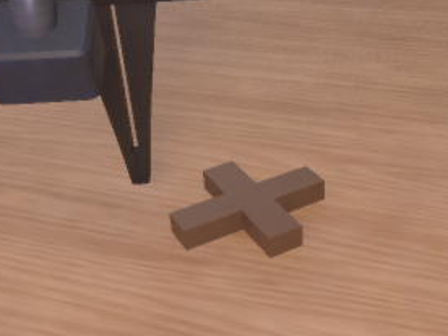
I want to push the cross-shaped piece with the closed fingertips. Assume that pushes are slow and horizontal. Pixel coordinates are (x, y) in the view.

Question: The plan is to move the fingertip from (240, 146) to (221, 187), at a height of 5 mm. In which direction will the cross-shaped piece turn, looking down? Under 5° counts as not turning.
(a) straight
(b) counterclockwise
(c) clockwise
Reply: b
